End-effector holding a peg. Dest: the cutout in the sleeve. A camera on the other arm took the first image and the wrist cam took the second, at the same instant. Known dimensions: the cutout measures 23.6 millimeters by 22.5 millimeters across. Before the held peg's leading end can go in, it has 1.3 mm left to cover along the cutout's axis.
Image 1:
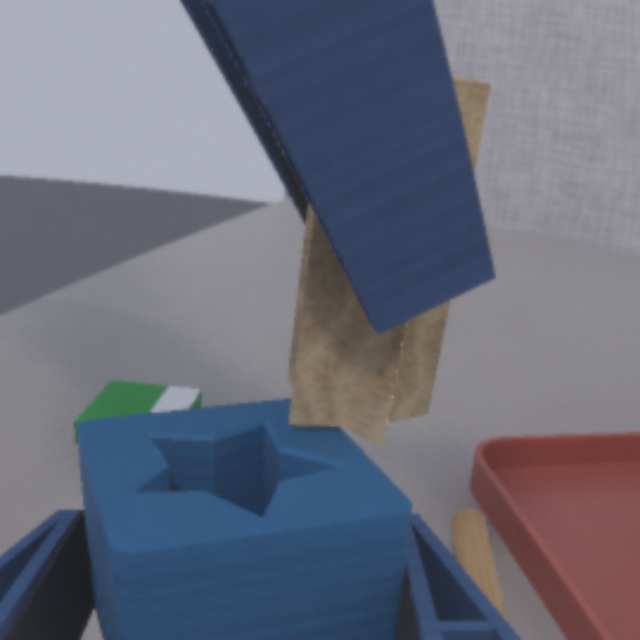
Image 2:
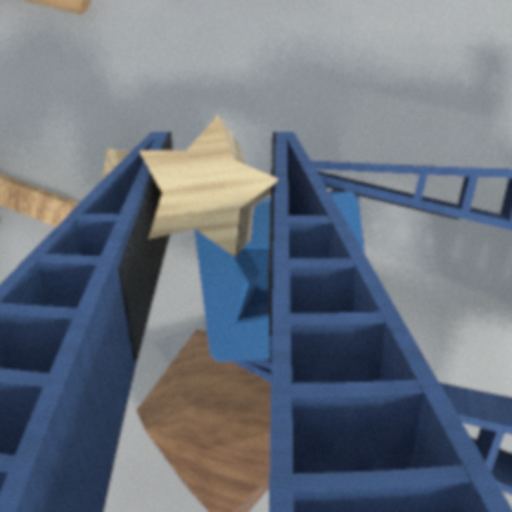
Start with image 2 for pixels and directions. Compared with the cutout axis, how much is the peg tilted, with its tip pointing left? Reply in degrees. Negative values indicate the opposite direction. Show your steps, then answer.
Tip at [228, 193]
30 mm back along its center line: [212, 190]
If it were straight, that would be at [190, 200]
The difference has a component of 22.0 px right
At about 6.51 px/mm, that's 22.0 / 6.51 = 3.4 mm
Its tail end leans asin(3.4 / 30) = 7° that way, so its tip points left
Answer: 7
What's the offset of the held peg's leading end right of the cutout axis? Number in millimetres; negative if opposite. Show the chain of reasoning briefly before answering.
Tip at [228, 193], cutout at [282, 280]
Gap along the axis ≈ 1.3 mm
Pushed straight in, it lands at [230, 193]
Its miss has a component of 52.6 px left
Scale that way ≈ 5.09 px/mm
Offset = 52.6 / 5.09 = 10.3 mm
Answer: -10.3
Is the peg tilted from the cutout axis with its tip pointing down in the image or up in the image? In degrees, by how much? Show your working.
Tip at [228, 193]
30 mm back along its center line: [212, 190]
If it were straight, that would be at [190, 200]
The difference has a component of 10.8 px up in the image
At about 6.68 px/mm, that's 10.8 / 6.68 = 1.6 mm
Its tail end leans asin(1.6 / 30) = 3° that way, so its tip points down in the image
Answer: down, 3 degrees
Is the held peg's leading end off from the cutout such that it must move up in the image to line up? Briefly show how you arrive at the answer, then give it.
Tip at [228, 193], cutout at [282, 280]
Gap along the axis ≈ 1.3 mm
Pushed straight in, it lands at [230, 193]
Its miss has a component of 86.6 px up in the image
Scale that way ≈ 5.09 px/mm
Offset = 86.6 / 5.09 = 17.0 mm
Answer: no
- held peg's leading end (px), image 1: [351, 407]
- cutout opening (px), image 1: [229, 461]
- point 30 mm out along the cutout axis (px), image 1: [231, 191]
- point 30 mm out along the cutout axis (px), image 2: [260, 312]
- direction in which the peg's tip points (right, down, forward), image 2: [0.01, 0.14, 0.99]
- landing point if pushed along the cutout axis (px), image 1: [350, 417]
